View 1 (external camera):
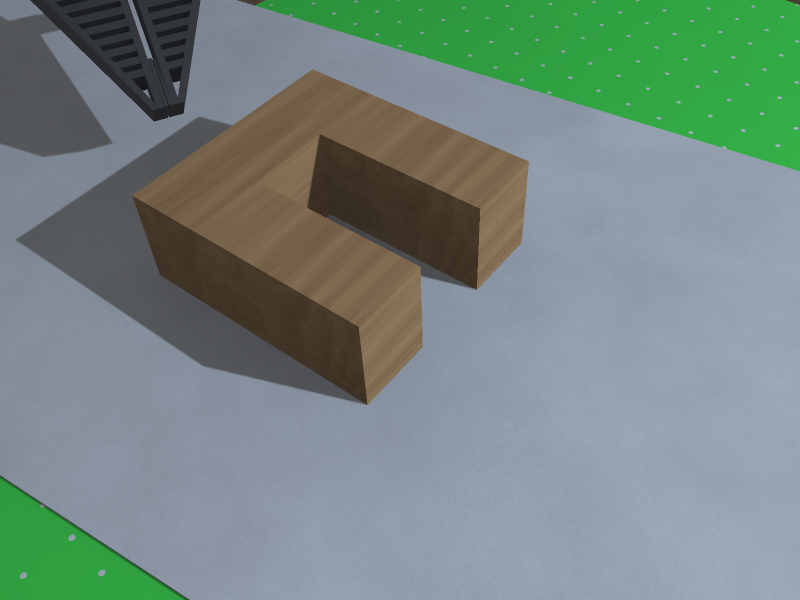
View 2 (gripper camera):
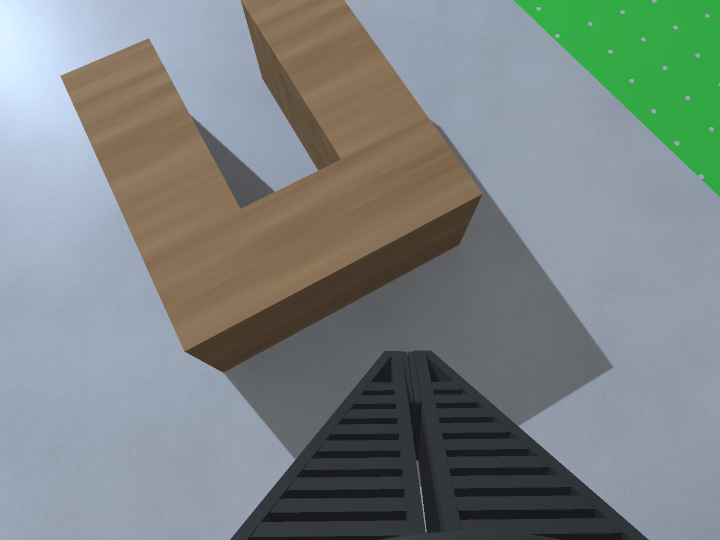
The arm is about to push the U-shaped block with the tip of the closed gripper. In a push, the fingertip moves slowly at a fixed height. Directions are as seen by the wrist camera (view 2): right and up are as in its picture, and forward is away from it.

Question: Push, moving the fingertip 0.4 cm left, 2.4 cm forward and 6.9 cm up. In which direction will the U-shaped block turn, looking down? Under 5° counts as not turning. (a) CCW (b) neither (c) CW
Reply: a
